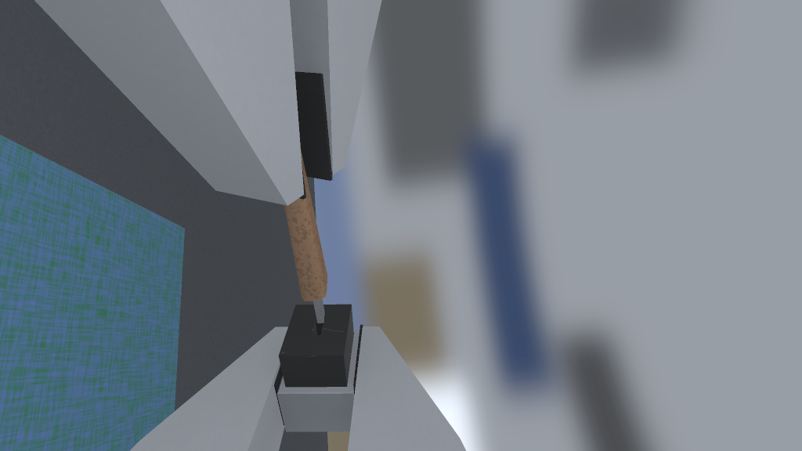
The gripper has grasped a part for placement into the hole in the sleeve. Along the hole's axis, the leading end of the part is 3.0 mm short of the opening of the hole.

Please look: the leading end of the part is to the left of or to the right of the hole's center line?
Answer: Right

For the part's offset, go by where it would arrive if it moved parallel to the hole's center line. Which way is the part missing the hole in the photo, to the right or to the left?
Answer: It's missing it to the right.

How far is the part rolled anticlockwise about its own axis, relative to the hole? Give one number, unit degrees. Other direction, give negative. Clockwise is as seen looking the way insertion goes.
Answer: 7

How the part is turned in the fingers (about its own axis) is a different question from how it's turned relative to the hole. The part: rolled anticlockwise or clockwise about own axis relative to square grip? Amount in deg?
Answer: 30° anticlockwise

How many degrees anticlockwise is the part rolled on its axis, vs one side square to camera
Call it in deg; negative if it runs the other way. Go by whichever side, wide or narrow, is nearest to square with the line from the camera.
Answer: -10

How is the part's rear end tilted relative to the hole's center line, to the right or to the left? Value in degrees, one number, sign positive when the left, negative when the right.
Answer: 3

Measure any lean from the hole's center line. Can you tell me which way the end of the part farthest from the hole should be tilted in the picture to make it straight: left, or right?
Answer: Right
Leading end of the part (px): (321, 317)
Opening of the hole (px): (317, 327)
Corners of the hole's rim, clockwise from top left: (315, 321), (323, 321), (320, 334), (312, 334)
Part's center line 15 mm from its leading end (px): (310, 261)
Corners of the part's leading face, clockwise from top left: (318, 312), (324, 312), (324, 323), (317, 323)
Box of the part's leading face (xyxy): [317, 312, 324, 323]
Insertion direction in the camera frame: [0.00, 0.87, 0.50]
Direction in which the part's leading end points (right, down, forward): [0.05, 0.87, 0.49]
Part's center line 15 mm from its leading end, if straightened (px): (313, 261)
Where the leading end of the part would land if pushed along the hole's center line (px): (322, 328)
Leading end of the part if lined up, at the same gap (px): (316, 317)
